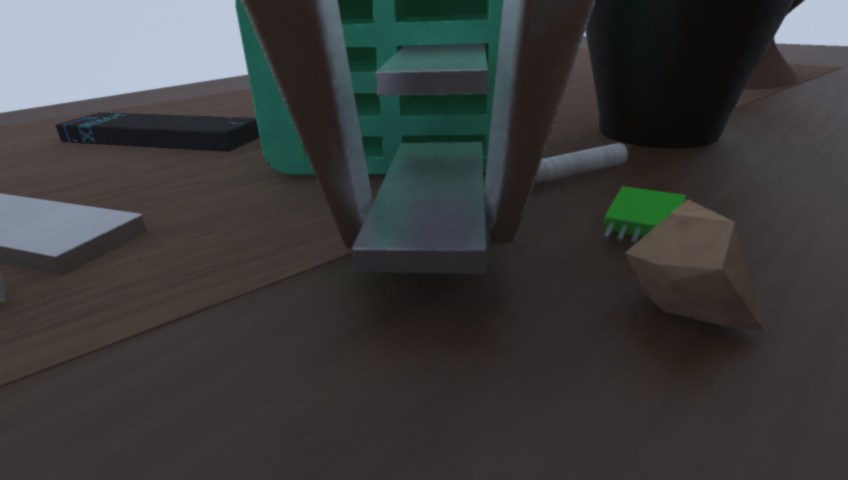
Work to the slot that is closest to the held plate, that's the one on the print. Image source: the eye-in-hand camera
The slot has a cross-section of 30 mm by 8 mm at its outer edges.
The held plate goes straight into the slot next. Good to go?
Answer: Yes. It's lined up and straight, so push it straight in.
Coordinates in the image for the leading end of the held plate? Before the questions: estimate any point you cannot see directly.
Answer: [441, 150]
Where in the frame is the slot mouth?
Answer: [444, 146]
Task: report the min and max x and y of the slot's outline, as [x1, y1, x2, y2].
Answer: [401, 135, 486, 157]
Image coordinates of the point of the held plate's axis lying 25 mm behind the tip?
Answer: [436, 175]
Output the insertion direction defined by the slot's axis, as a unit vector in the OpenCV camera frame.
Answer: [0.09, -0.45, 0.89]
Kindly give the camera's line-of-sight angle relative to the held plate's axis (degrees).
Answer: 17
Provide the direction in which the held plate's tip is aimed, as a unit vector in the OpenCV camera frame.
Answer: [0.09, -0.45, 0.89]
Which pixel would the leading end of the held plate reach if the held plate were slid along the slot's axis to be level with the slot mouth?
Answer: [442, 145]
